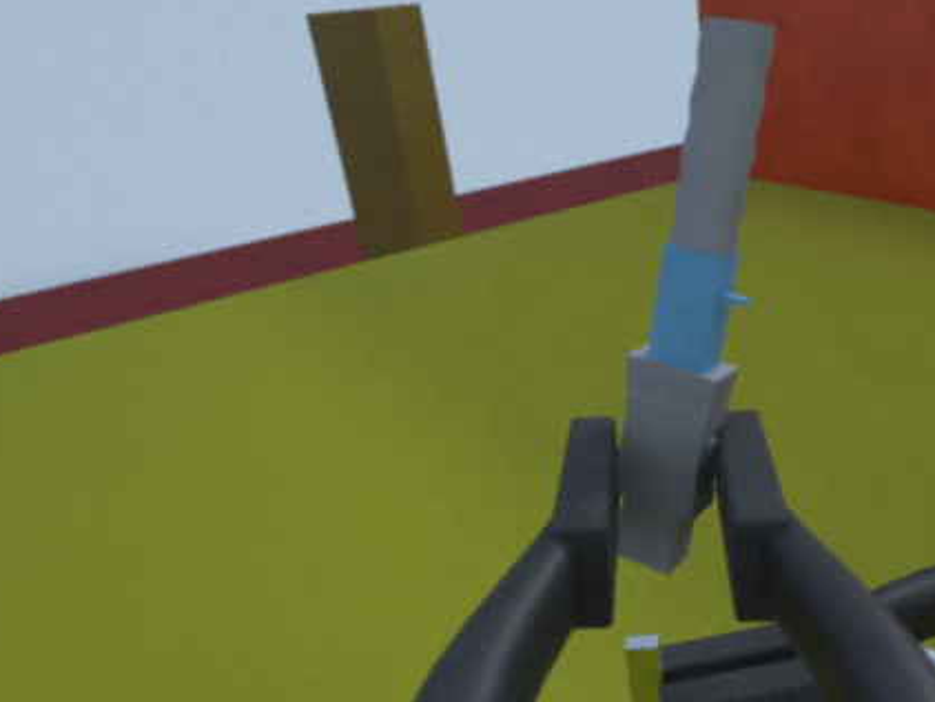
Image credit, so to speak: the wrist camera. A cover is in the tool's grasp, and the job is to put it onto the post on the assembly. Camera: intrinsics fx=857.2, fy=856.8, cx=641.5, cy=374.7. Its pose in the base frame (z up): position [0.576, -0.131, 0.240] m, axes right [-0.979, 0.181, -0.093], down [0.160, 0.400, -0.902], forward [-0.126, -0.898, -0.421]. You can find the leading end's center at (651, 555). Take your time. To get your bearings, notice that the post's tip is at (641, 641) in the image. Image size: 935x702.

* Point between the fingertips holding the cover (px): (666, 455)
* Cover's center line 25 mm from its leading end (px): (671, 432)
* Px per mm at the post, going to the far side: 3.4
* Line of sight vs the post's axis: 51 degrees
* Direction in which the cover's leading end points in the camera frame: [-0.14, 0.93, 0.35]
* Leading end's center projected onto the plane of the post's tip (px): (660, 644)
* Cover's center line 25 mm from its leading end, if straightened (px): (639, 432)
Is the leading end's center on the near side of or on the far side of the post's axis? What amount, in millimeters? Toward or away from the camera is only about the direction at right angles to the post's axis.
1 mm to the near side
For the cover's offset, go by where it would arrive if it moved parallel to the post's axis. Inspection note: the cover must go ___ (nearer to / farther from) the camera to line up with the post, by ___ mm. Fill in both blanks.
Farther from, 1 mm
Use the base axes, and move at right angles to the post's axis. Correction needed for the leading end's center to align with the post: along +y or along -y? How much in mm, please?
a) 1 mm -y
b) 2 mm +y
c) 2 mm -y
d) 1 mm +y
c
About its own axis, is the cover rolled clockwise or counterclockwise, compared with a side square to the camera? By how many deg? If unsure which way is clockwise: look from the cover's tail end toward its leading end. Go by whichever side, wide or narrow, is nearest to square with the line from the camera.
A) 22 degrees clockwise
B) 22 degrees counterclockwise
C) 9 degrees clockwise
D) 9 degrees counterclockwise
A
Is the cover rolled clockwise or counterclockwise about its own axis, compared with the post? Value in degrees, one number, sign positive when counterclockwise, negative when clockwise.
-28
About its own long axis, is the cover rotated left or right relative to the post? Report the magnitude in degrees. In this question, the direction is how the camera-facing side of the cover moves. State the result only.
28 degrees left
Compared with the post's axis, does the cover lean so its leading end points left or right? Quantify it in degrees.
13 degrees left
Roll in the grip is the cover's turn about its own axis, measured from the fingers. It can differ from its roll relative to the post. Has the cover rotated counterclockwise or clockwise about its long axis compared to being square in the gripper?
Clockwise
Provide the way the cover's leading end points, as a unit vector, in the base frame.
[0.24, 0.03, -0.97]
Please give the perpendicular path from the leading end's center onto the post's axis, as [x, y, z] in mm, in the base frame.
[3.3, -1.9, -0.1]
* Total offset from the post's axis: 4 mm
